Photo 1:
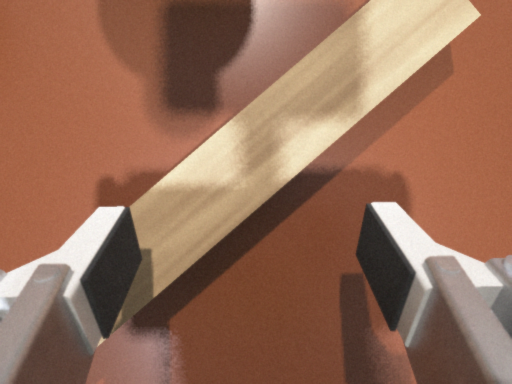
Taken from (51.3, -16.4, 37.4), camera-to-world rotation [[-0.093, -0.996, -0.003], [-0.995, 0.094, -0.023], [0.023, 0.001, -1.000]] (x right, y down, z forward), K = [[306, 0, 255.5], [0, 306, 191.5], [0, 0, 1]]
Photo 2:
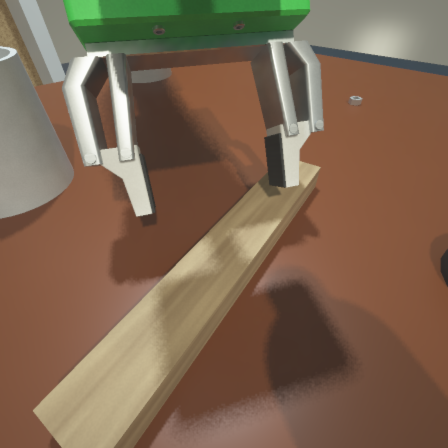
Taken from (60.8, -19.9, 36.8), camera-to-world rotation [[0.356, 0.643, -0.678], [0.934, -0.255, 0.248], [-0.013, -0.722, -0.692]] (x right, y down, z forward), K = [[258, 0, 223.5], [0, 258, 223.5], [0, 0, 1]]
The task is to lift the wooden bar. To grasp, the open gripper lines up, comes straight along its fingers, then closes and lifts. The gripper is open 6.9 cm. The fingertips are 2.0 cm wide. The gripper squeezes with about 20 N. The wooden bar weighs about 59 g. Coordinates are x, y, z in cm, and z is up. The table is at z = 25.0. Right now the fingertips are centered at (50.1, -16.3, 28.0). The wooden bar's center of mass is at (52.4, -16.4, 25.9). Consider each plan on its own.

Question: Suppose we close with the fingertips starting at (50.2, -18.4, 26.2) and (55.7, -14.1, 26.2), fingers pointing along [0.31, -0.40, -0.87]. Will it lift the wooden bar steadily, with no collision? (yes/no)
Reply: yes

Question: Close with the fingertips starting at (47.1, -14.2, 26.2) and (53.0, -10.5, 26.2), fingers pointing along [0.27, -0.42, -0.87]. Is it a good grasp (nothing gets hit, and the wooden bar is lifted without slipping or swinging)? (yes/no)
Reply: yes

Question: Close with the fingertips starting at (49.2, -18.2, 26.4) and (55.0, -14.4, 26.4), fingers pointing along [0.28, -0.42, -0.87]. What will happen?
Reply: It's held firmly, and lifts cleanly.
